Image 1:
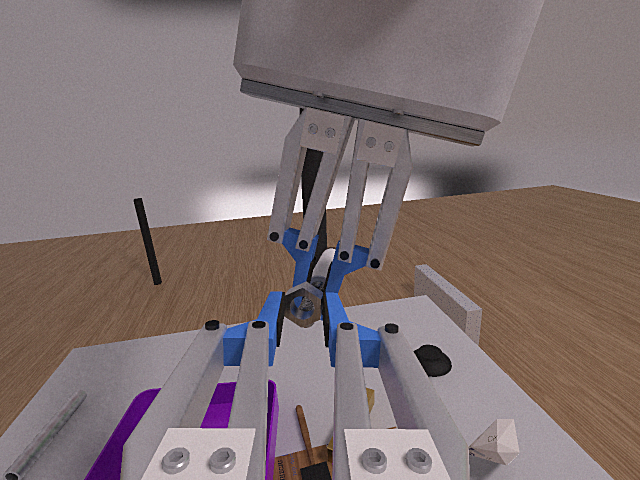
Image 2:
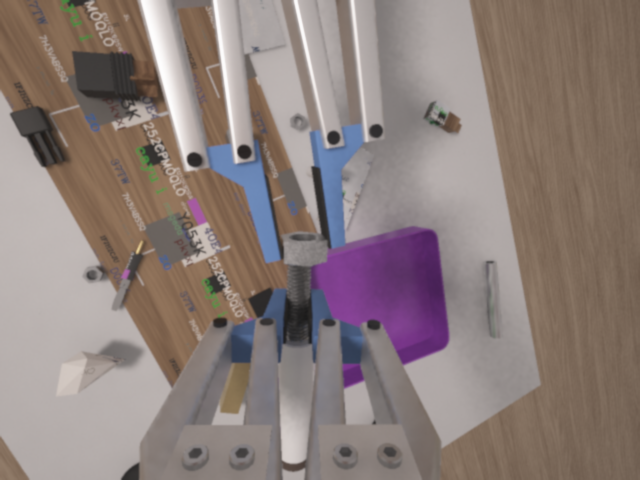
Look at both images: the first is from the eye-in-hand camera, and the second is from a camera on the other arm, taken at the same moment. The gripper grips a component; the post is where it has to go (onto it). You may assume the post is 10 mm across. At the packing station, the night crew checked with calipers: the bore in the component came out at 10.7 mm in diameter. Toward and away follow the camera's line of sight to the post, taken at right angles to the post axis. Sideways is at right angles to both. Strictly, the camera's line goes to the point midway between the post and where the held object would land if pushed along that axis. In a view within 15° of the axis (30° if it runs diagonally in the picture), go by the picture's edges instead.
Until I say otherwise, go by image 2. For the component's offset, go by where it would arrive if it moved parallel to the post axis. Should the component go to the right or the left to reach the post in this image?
The left
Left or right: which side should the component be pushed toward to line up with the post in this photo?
left
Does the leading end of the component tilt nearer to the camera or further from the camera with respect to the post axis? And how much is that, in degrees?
Further, 2°
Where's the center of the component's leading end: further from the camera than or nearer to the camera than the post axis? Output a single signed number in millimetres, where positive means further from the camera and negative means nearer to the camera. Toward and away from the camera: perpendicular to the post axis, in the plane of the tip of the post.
-9.3
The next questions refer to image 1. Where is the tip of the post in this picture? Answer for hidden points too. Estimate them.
(304, 318)
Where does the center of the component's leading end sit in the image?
(305, 300)
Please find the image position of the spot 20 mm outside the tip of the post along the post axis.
(294, 341)
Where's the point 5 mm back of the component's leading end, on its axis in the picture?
(303, 304)
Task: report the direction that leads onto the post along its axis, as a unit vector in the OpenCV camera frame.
[0.16, -0.24, 0.96]
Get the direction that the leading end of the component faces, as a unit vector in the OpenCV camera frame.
[0.14, -0.21, 0.97]
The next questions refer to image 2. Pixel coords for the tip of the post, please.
(299, 253)
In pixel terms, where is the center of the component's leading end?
(303, 259)
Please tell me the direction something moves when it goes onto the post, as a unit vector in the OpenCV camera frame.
[-0.04, 0.97, 0.23]
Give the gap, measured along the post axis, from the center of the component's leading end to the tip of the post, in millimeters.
0.5 mm
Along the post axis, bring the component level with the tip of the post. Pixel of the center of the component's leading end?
(303, 260)
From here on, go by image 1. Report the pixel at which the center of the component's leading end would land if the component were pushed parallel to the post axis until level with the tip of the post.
(305, 299)
